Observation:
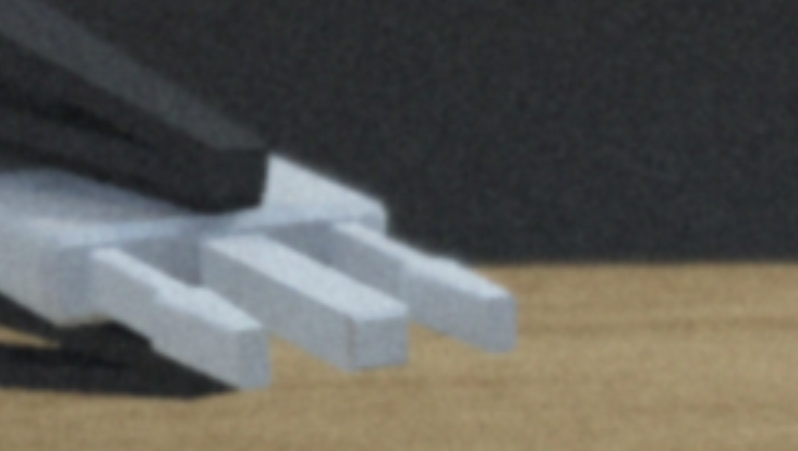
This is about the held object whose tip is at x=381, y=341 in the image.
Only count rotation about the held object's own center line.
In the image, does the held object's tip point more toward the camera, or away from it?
Toward
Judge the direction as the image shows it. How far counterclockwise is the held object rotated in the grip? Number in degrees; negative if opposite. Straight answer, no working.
9
